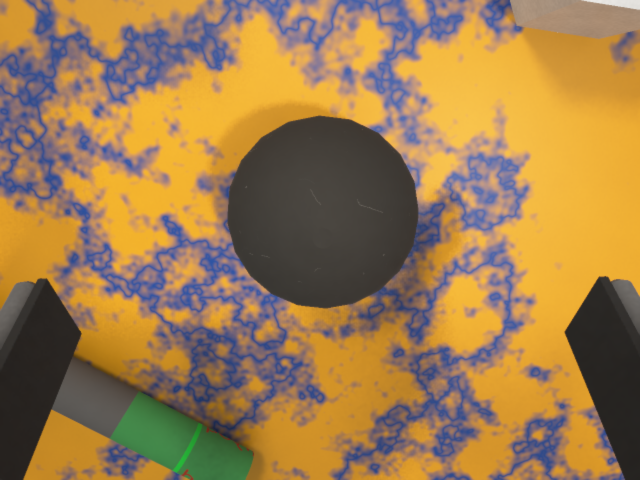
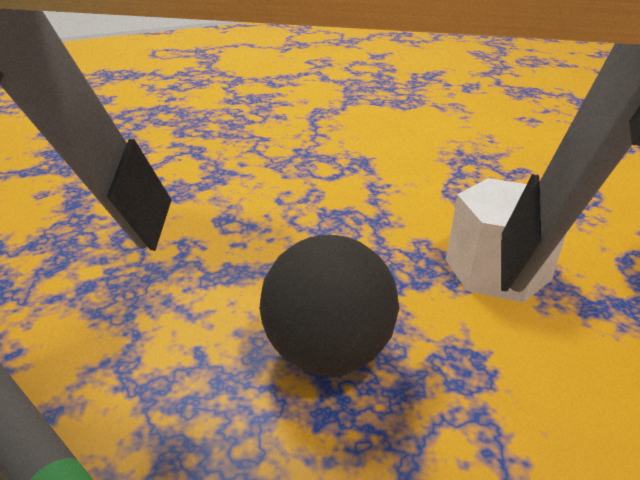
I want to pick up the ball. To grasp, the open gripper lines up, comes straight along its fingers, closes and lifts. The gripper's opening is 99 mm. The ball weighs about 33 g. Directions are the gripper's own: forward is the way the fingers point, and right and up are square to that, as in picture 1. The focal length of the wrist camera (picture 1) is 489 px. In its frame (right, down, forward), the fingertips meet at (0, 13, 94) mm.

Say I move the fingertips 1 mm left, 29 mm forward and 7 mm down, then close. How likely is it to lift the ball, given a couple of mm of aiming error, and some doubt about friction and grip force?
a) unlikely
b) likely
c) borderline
b
